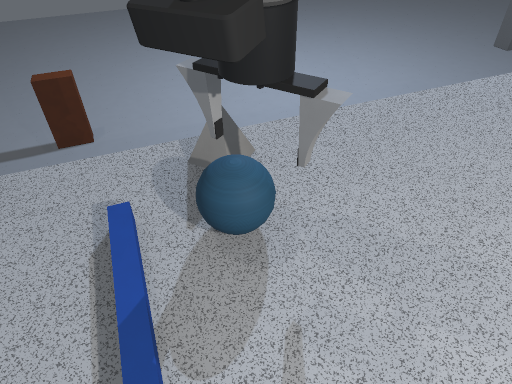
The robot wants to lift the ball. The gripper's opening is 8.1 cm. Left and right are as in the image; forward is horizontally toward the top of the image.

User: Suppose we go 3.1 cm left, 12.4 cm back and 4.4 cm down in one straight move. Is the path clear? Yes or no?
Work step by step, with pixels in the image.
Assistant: Path of the gripper's tip: (257, 149) to (214, 303)
Height above the table: 5.9 cm to 1.5 cm
After 3.4 cm, a finger hits the ball at (206, 169).
Answer: No
